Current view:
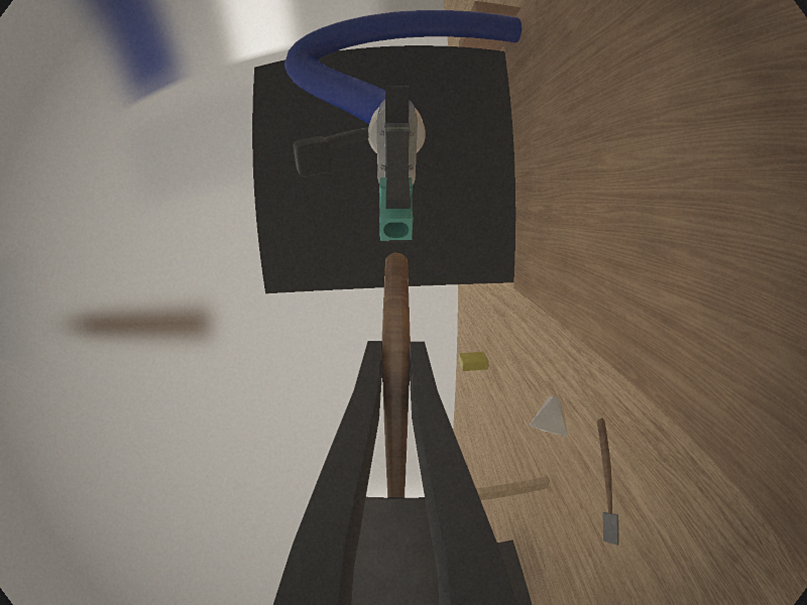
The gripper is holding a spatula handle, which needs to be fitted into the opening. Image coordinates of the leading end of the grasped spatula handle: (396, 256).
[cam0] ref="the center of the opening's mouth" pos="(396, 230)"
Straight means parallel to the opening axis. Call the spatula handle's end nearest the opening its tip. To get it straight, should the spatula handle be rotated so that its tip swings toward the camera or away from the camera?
Toward the camera

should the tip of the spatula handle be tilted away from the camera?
no

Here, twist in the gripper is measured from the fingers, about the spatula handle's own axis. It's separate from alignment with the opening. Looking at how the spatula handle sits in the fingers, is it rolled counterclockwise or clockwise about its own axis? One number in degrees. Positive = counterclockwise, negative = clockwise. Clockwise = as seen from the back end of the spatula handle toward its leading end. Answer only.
-3

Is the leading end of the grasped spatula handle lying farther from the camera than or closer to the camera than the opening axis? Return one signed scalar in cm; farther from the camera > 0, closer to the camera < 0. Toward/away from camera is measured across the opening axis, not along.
0.94

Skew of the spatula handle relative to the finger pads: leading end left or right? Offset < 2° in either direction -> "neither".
neither
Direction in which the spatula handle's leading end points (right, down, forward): [-0.01, -0.72, 0.70]
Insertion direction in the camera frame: [-0.02, -0.74, 0.67]
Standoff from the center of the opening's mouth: 1.18 cm
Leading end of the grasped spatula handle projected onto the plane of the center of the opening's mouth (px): (396, 243)
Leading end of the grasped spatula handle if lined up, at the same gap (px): (396, 242)
